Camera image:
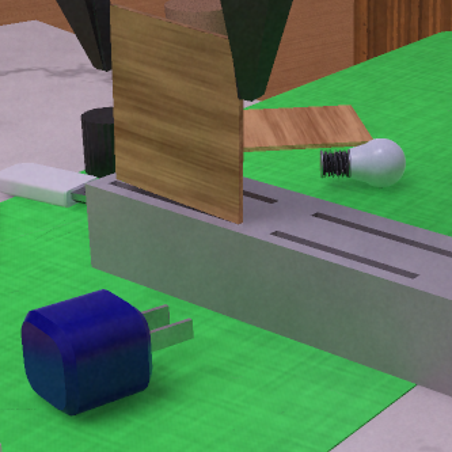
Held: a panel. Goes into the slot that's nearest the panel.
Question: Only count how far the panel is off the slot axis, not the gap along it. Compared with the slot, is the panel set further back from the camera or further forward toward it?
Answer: Further forward
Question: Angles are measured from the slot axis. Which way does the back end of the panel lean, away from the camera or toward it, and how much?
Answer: Toward the camera, 3 degrees.
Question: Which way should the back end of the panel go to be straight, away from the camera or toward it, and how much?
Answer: Away from the camera, 3 degrees.
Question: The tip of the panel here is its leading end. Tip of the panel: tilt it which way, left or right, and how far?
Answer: 2° to the right
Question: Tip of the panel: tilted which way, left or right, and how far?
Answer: 2° to the left
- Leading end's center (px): (177, 200)
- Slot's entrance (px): (171, 200)
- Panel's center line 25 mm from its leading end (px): (176, 129)
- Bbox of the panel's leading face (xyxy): [116, 178, 242, 224]
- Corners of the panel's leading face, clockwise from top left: (116, 179), (120, 178), (242, 222), (237, 224)
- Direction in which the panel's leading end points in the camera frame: [-0.07, 0.89, 0.45]
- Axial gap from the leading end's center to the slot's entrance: 1.8 mm
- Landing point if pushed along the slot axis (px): (178, 205)
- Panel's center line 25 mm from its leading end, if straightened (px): (174, 128)
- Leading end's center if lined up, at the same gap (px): (170, 195)
